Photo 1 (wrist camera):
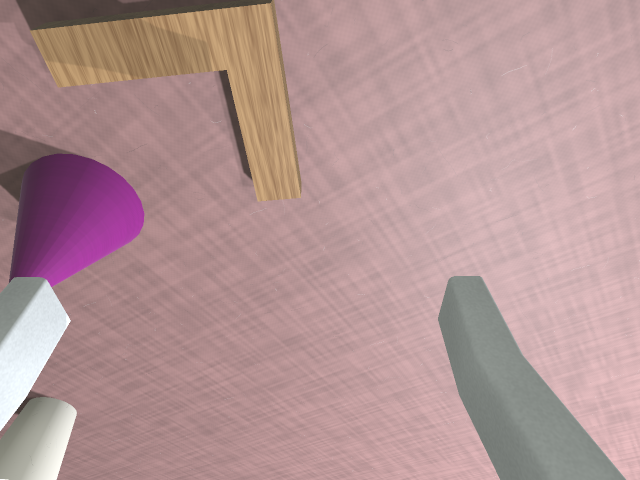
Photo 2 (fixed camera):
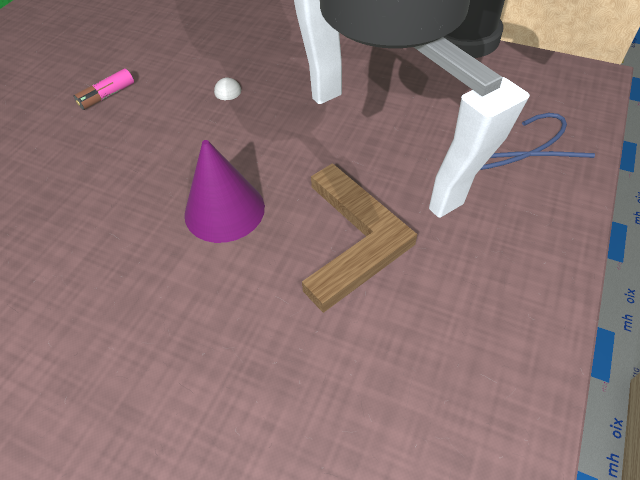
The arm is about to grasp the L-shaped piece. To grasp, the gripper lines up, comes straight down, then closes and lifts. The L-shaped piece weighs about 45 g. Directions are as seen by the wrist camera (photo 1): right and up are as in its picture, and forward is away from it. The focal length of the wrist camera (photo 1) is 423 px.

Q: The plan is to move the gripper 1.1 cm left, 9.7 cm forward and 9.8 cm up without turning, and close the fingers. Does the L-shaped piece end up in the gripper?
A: No

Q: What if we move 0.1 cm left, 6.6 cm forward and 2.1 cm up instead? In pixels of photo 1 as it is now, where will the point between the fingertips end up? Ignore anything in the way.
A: (274, 230)

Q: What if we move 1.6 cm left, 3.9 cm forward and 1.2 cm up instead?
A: (223, 253)
